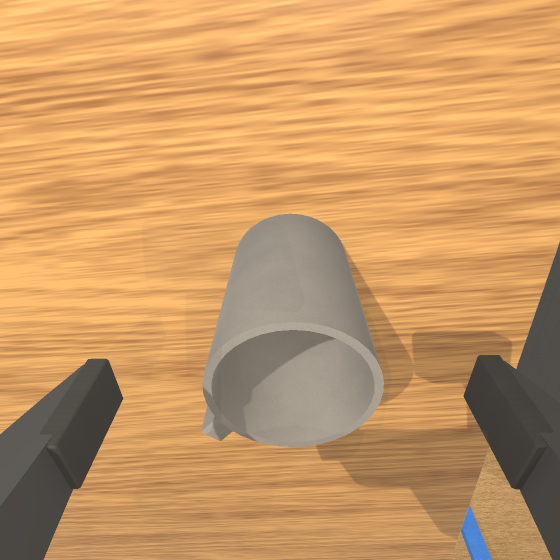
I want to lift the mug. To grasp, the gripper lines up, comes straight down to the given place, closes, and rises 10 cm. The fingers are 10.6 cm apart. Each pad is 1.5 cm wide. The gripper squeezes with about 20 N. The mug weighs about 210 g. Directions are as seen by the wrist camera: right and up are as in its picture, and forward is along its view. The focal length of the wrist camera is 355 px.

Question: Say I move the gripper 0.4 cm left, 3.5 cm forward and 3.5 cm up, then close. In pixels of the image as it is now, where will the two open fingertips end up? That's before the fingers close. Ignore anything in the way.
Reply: (147, 269) and (411, 264)

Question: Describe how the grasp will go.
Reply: It slips out as the fingers close.
